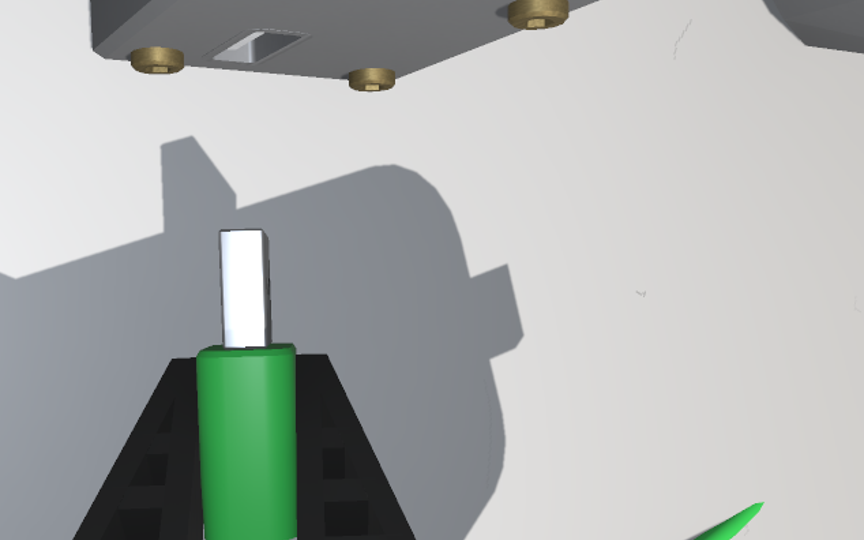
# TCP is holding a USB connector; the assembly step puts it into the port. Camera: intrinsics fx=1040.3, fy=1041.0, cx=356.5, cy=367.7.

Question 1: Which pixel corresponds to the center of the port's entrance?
(254, 47)

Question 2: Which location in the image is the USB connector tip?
(244, 232)

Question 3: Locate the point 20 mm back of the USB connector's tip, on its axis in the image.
(251, 421)

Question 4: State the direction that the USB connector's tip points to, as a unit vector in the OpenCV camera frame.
[-0.03, -1.00, -0.06]

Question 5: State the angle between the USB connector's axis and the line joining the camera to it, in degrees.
86

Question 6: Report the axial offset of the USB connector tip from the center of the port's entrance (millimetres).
19.6

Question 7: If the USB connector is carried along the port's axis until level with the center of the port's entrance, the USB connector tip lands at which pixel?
(238, 43)

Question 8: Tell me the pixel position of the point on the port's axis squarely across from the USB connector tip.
(261, 233)

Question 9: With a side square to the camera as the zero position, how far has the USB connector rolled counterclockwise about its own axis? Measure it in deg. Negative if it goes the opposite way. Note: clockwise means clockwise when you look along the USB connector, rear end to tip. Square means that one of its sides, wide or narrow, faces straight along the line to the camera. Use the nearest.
4

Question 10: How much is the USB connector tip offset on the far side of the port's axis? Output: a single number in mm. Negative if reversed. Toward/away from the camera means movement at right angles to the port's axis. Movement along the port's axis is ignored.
-2.0

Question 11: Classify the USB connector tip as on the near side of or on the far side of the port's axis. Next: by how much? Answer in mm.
2.0 mm to the near side

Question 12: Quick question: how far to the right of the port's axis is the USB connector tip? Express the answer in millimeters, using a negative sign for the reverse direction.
-1.7

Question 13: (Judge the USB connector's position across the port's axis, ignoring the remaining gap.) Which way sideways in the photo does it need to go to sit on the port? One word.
right

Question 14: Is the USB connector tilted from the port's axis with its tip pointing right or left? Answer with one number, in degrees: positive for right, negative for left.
0

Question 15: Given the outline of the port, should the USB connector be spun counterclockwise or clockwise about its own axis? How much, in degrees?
27° clockwise

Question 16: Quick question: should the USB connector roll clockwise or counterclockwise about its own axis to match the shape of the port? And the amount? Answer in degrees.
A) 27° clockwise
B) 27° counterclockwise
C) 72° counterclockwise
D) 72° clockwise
A
